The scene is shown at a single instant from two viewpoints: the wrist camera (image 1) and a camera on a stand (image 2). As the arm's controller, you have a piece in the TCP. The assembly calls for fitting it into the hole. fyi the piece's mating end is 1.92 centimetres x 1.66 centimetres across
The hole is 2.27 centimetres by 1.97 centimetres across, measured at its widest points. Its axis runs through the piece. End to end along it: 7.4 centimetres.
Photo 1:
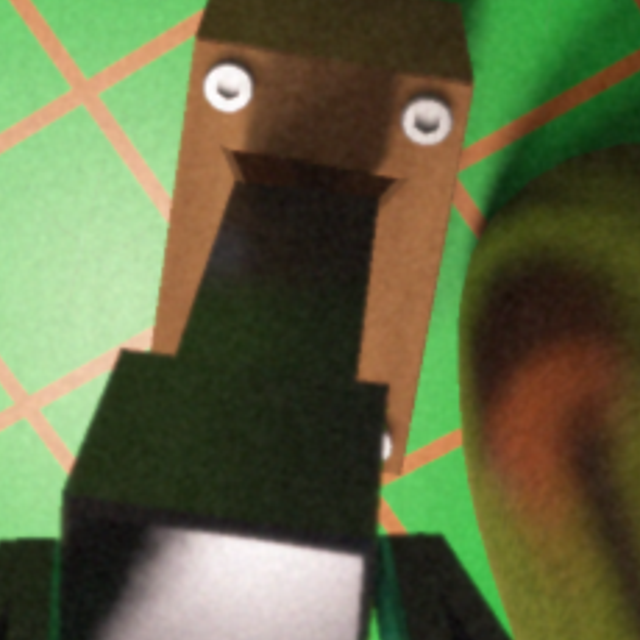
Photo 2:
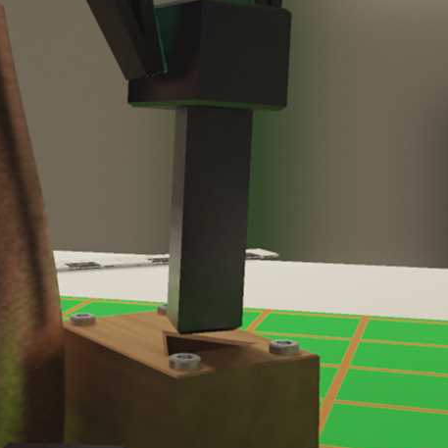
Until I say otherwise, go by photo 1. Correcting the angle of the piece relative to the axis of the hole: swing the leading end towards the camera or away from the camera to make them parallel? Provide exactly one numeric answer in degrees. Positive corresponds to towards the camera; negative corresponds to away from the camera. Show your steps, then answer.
If it were straight, the piece would be seen about 28° from end-on
It's seen about 29° from end-on
Its tail end leans 29 - 28 = 1° away from the camera, so its leading end points towards the camera
So: -1
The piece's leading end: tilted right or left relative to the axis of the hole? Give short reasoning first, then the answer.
Leading end at (305, 223)
50 mm back along its center line: (250, 469)
If it were straight, that would be at (283, 470)
The difference has a component of 33.4 px left
At about 10.21 px/mm, that's 33.4 / 10.21 = 3.3 mm
Its tail end leans asin(3.3 / 50) = 4° that way, so its leading end points right
So: Right
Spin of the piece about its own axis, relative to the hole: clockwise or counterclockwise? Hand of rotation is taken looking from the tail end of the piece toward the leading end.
Counterclockwise
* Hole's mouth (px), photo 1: (306, 211)
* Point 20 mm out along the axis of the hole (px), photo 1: (299, 290)
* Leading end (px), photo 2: (194, 329)
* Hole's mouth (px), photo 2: (195, 343)
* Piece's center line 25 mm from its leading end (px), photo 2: (199, 222)
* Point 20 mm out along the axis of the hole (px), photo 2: (195, 258)
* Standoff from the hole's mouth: 3.2 mm
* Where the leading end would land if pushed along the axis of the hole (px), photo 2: (194, 342)
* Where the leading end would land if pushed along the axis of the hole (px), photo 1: (306, 212)
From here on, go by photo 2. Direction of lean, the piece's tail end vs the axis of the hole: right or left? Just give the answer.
Right
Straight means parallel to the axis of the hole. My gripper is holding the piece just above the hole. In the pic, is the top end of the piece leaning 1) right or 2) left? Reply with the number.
1
